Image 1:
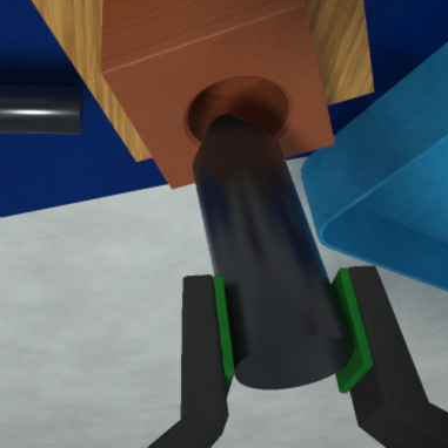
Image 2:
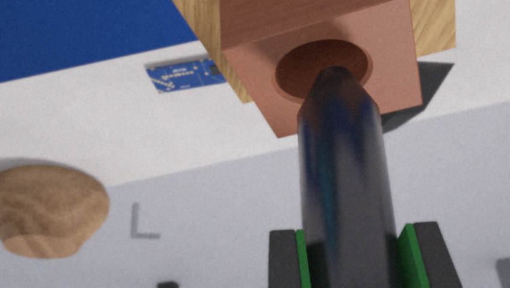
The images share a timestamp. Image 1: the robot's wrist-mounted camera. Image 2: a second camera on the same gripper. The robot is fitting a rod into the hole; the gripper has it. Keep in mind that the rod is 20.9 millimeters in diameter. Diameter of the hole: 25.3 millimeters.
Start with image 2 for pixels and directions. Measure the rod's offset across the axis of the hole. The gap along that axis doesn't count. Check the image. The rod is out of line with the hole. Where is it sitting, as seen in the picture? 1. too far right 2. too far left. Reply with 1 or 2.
1

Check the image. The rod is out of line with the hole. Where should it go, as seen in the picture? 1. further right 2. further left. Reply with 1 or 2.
2

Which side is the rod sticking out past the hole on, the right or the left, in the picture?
right

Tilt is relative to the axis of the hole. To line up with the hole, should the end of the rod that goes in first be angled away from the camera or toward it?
away

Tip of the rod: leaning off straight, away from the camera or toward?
Toward

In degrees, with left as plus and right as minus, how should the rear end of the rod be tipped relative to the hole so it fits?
-4°

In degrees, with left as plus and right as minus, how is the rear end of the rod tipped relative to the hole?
+4°
